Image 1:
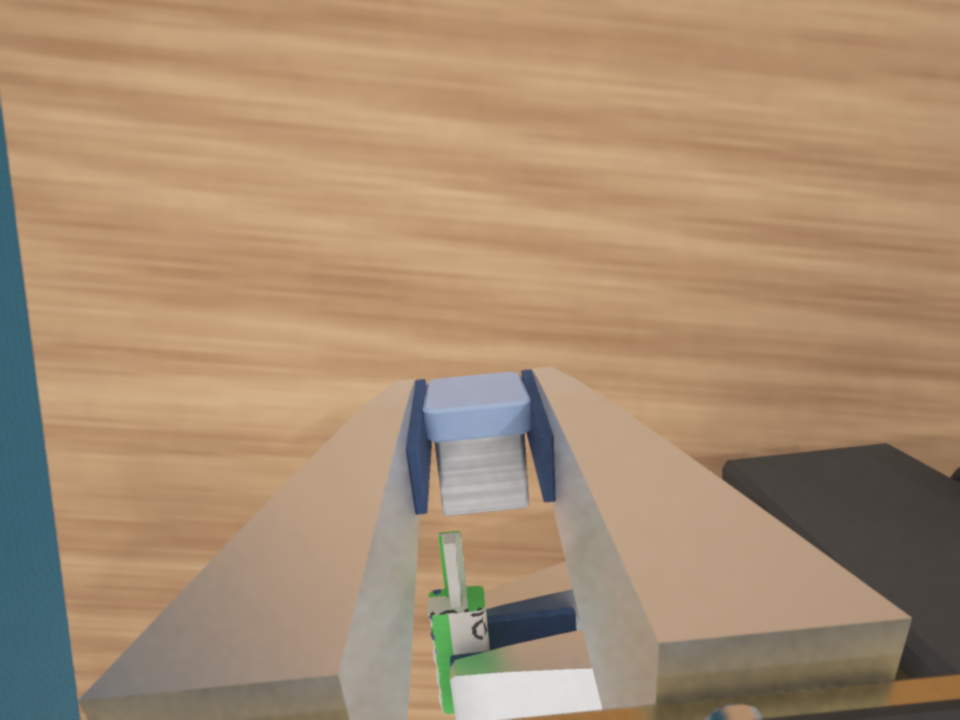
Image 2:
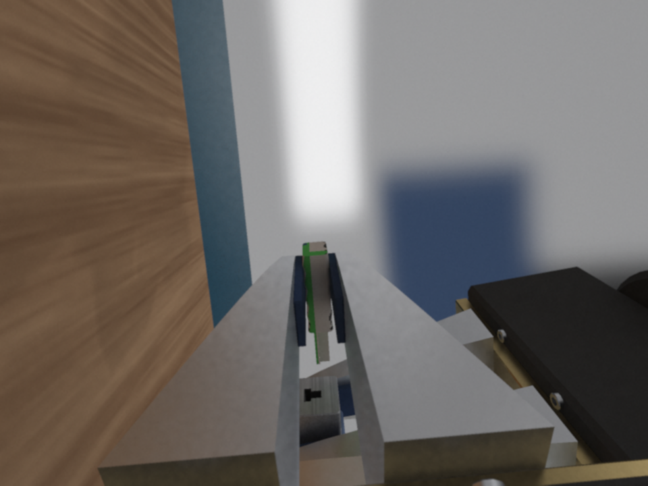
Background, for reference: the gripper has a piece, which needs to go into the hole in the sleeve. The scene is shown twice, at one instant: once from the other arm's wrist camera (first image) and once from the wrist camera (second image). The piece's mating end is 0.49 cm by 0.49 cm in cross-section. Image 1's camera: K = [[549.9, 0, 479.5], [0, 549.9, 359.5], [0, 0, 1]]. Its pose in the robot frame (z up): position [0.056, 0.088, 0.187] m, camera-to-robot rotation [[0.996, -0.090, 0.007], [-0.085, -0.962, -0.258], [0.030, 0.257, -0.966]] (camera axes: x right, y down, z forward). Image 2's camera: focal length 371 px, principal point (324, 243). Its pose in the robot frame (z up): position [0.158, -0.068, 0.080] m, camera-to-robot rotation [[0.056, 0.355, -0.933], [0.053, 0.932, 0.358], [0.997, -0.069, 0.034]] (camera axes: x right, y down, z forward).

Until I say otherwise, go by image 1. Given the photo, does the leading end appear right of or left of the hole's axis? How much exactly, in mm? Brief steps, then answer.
Leading end at (449, 537), hole at (484, 491)
Gap along the axis ≈ 7.8 mm
Pushed straight in, it lands at (445, 505)
Its miss has a component of 40.0 px left
Scale that way ≈ 4.6 px/mm
Offset = 40.0 / 4.6 = 8.7 mm
=> Left, 8.7 mm

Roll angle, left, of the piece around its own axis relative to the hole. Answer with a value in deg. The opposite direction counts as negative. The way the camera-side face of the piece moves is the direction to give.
+1

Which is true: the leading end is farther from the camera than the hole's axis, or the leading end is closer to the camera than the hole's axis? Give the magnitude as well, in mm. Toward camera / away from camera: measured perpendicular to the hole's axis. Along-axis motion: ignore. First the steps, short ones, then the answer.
Image 1: leading end at (449, 537), hole at (484, 491)
Image 2: leading end at (323, 359), hole at (312, 394)
Let g be the gap along the axis, d the offset away from image 1's camera, and s the offset to the right in image 1
s ≈ -8.7 mm
In image 1 it looks 9.0 mm out along the axis: 0.88 g - 0.48 d - 0.02 s = 9.0
In image 2 it looks 4.9 mm across the axis (right is positive): -1.0 d - 0.09 s = 4.9
Solving: g = 7.8 mm, d = -4.1 mm
=> Closer, 4.1 mm
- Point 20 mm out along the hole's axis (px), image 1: (491, 568)
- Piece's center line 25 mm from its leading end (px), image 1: (460, 632)
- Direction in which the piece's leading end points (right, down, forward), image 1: [-0.09, -0.96, -0.27]
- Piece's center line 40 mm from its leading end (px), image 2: (315, 259)
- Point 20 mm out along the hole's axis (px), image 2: (308, 347)
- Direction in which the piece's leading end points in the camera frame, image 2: [0.06, 0.93, 0.36]
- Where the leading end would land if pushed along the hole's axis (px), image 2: (324, 376)
